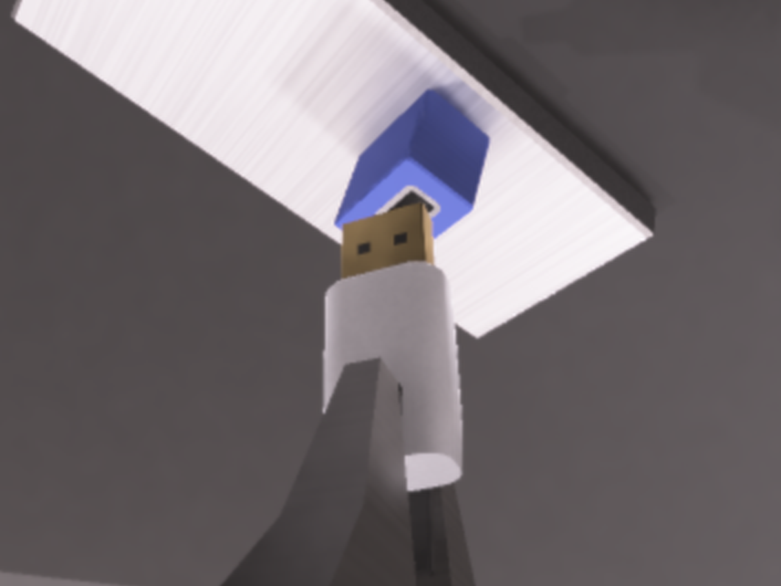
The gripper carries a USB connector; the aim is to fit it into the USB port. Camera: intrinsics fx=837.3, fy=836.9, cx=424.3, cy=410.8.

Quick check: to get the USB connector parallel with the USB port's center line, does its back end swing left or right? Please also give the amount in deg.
Left, 15 deg

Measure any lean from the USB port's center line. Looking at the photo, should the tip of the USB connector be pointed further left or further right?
It should be pointed further right.

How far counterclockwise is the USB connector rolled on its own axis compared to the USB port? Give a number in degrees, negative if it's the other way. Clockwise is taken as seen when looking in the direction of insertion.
-33

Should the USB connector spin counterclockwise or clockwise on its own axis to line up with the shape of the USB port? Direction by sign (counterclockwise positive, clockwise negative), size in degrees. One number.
33

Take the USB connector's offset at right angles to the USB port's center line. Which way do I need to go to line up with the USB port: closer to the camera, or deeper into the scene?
Deeper into the scene.

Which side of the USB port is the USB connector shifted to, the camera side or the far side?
The camera side, 12 mm.

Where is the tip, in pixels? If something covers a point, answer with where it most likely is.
(386, 222)

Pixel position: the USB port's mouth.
(400, 217)

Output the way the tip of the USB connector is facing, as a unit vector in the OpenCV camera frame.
[-0.04, -0.87, 0.49]

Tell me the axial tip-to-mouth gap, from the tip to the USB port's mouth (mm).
14 mm

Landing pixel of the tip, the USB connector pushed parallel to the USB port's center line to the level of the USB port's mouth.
(408, 157)

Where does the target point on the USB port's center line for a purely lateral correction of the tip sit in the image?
(380, 280)
